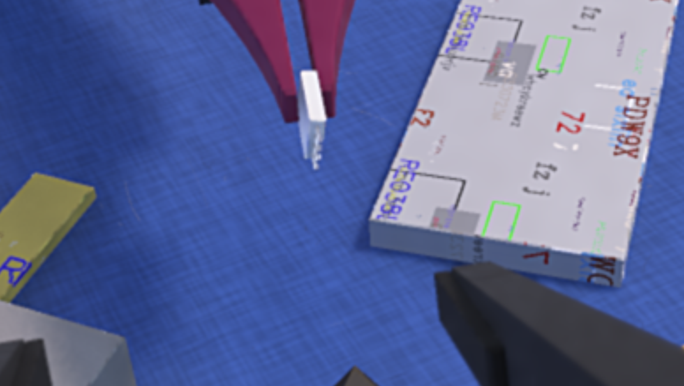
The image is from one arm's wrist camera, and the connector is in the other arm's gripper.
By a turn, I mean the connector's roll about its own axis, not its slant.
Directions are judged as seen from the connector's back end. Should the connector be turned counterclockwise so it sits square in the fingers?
no

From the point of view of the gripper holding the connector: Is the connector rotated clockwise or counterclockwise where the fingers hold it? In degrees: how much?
10° counterclockwise

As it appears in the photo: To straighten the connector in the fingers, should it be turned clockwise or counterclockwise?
counterclockwise

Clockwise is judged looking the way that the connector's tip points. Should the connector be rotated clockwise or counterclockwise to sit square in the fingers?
clockwise
